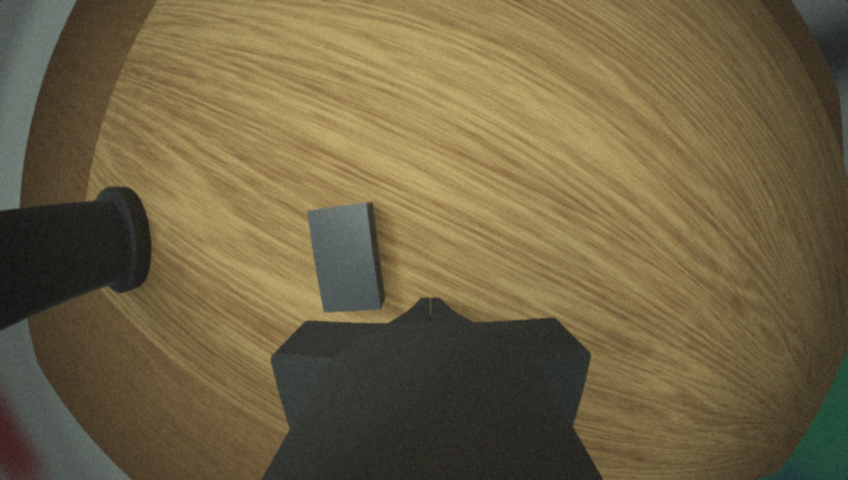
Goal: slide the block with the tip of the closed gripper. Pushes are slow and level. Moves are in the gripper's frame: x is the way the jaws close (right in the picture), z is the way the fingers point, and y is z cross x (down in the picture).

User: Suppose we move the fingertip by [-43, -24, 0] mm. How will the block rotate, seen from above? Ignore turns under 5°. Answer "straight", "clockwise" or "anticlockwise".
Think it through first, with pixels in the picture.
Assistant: The push goes from [430, 312] to [348, 270].
In the picture, it goes mostly left.
The center of mass is at [347, 257].
The push's line passes below the center of mass.
Pushing left, below the center of mass, turns it clockwise.
Answer: clockwise
